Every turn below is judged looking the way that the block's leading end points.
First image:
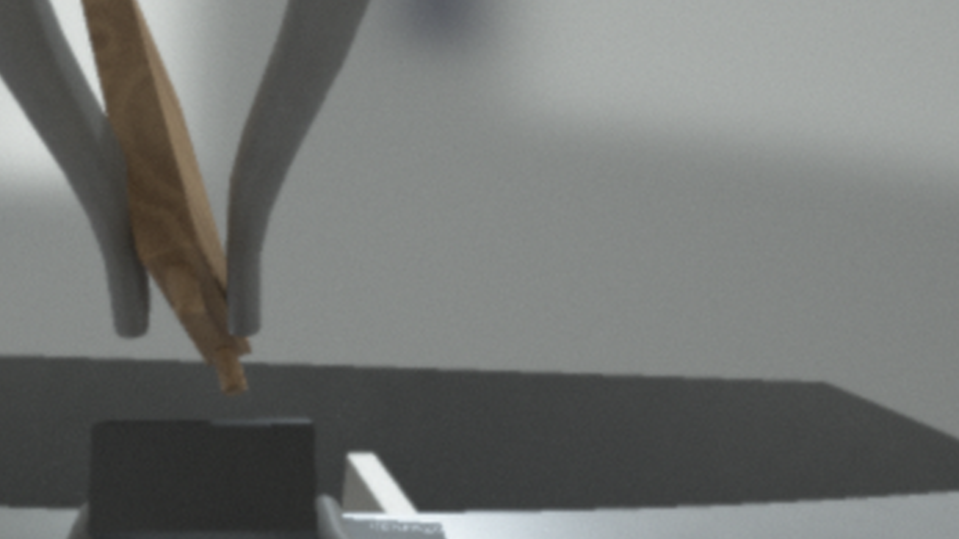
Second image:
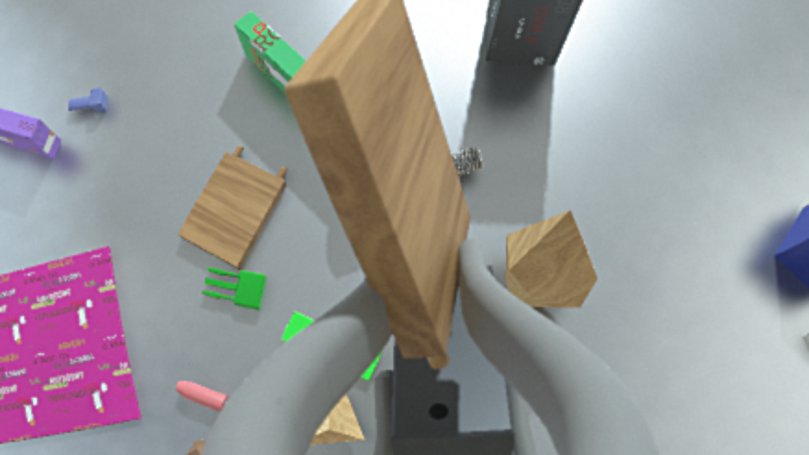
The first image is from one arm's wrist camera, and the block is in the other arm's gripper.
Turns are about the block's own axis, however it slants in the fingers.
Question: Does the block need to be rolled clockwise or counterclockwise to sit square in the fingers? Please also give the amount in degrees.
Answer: 10.2° counterclockwise
